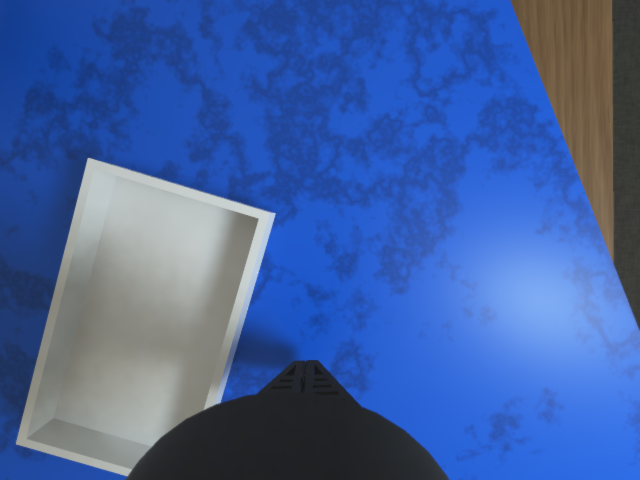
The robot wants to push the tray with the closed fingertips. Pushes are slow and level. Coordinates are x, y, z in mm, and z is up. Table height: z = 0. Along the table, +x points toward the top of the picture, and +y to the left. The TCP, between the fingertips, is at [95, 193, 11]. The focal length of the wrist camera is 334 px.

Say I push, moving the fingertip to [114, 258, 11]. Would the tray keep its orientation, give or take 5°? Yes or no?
Yes

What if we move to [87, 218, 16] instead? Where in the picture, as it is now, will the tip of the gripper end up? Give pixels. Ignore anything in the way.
[253, 392]

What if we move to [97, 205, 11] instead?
[282, 368]
